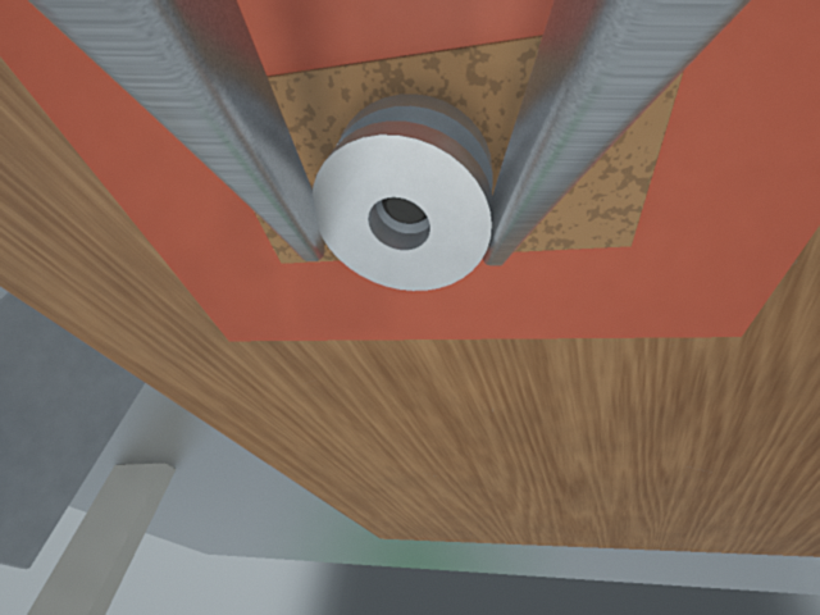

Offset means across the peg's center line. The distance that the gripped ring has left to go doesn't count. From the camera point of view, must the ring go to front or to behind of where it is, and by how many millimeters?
To behind, 1.2 mm
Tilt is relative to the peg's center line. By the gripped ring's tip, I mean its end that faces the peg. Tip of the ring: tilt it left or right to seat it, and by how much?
Left by 5.8°
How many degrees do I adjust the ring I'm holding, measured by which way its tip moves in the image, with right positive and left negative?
-5.8°
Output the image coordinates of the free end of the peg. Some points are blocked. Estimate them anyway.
(406, 206)
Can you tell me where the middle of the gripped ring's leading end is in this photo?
(405, 208)
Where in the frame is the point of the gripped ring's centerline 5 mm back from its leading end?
(401, 218)
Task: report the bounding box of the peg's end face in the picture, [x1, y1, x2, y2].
[387, 189, 426, 222]
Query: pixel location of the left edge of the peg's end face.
(387, 202)
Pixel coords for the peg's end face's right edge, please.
(426, 210)
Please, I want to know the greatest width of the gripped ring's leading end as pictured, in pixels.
176 px
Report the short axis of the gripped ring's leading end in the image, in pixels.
146 px
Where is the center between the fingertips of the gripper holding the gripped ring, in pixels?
(403, 243)
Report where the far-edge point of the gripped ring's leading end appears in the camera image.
(393, 269)
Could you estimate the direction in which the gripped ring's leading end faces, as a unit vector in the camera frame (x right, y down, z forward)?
[0.21, -0.72, 0.66]
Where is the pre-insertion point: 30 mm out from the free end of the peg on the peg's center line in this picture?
(392, 275)
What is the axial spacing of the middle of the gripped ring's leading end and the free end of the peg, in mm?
2.7 mm
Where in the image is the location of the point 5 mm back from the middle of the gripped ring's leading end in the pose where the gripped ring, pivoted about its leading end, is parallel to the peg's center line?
(403, 218)
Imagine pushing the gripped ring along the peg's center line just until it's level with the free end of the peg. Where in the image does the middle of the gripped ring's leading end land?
(406, 203)
